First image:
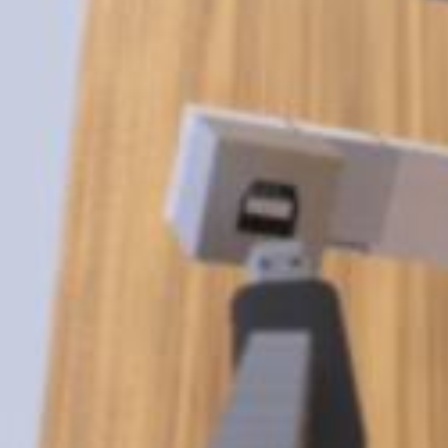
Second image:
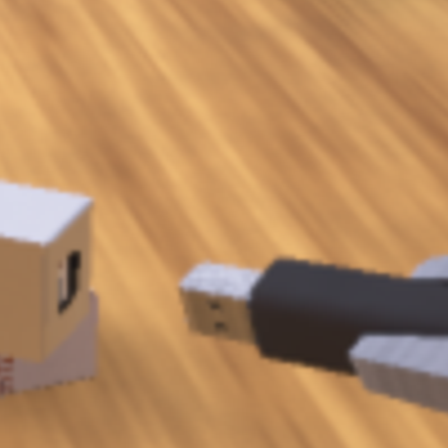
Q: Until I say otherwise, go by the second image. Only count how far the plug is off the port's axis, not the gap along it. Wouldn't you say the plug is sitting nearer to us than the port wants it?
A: Yes
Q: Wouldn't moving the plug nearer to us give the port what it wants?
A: No
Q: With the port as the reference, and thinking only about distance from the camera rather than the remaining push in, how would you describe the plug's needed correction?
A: Further from the camera
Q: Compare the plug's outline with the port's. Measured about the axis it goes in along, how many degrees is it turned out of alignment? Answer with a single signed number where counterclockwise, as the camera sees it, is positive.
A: +16 degrees
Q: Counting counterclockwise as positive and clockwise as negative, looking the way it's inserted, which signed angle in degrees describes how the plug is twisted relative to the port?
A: 16°
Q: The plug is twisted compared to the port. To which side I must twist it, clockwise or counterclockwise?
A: Clockwise
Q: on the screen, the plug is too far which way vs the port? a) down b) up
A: b
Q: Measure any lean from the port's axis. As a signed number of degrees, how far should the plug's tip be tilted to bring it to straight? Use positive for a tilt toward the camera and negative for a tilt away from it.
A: +15°
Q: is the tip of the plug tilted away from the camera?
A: yes
